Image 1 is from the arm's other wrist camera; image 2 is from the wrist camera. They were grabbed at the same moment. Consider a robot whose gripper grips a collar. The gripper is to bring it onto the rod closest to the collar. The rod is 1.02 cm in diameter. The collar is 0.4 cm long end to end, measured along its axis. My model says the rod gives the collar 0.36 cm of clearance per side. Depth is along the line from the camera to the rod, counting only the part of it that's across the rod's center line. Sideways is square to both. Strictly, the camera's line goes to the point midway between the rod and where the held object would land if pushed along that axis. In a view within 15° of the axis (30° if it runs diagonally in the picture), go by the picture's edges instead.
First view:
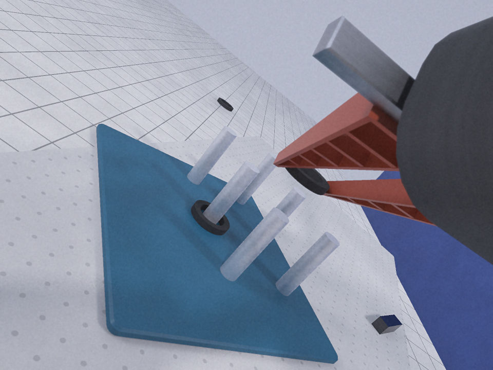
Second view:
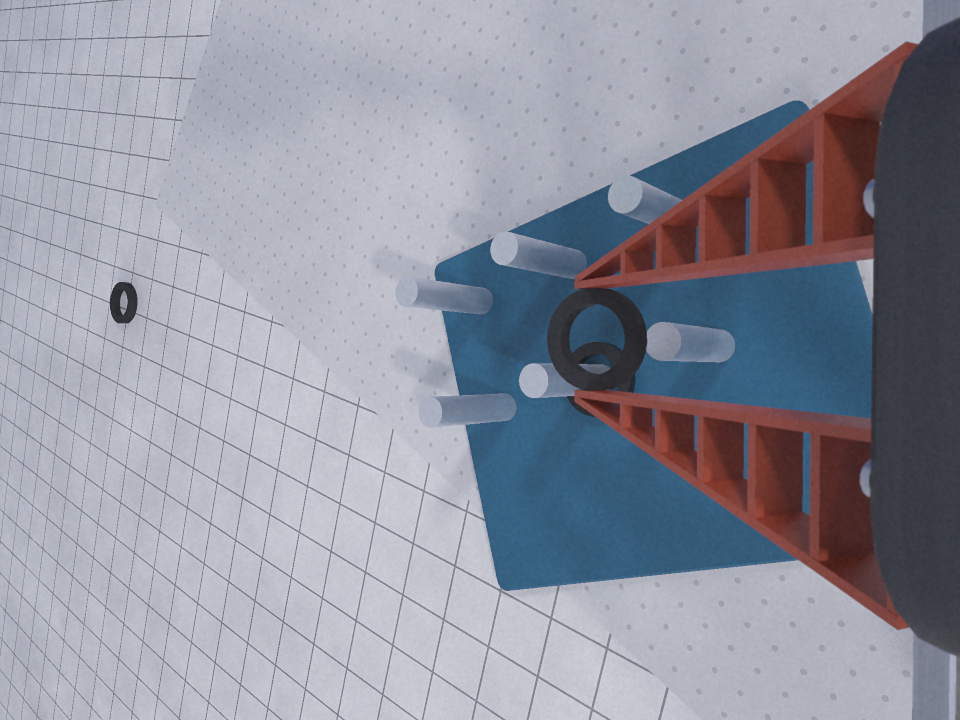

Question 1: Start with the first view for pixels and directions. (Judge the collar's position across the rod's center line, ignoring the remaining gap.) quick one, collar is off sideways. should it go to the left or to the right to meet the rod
to the right
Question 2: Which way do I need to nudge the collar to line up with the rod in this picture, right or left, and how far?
Right, 4.0 mm
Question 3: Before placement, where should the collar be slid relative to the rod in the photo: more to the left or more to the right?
It should be slid more to the right.
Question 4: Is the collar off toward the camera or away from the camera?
away from the camera
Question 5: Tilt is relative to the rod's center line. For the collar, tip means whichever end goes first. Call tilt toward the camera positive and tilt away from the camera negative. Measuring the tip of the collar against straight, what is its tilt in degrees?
-2°
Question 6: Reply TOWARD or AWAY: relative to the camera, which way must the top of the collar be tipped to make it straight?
AWAY
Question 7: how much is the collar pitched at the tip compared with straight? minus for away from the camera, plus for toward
-2°
